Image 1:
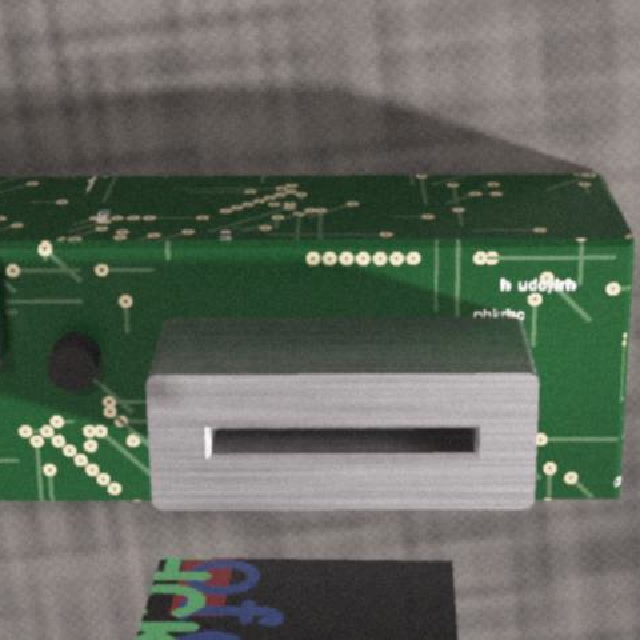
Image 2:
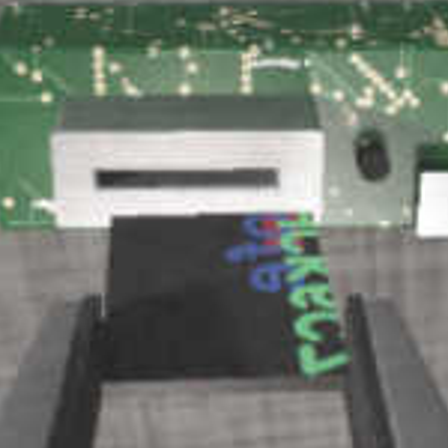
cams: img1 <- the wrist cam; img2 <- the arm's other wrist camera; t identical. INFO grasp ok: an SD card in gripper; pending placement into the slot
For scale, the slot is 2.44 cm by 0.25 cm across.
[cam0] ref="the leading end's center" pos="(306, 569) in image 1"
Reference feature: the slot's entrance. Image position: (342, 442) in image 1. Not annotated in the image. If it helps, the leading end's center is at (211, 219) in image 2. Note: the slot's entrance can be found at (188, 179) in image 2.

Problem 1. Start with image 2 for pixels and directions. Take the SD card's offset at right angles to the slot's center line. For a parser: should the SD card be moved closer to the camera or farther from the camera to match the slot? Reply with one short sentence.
It should be moved farther from the camera.
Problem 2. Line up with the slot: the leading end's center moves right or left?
Left
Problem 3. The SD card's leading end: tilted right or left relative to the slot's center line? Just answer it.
Left
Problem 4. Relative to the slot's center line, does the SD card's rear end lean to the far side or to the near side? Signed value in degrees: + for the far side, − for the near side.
3.2
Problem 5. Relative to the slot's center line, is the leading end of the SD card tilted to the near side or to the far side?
Near side
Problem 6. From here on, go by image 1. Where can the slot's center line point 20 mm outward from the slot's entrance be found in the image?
(342, 554)
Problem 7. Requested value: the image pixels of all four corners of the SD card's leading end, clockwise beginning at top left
(161, 556), (452, 559), (452, 582), (162, 579)
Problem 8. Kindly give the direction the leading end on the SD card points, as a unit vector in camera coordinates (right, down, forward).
[0.04, -0.28, 0.96]
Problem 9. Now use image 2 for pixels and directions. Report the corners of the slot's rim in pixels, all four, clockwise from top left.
(95, 172), (279, 170), (279, 187), (96, 189)
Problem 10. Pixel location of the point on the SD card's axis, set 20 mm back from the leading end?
(219, 315)
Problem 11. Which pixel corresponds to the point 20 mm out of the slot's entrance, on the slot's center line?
(186, 251)
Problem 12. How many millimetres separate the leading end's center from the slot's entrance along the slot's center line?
17.4 mm
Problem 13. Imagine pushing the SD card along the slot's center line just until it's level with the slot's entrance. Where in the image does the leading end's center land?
(210, 159)
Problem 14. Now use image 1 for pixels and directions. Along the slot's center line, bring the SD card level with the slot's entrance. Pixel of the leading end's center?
(310, 471)
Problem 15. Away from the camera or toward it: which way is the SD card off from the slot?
away
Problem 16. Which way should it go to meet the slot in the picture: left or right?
Right
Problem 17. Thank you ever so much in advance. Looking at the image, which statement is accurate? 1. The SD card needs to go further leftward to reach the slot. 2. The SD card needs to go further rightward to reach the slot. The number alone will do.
2
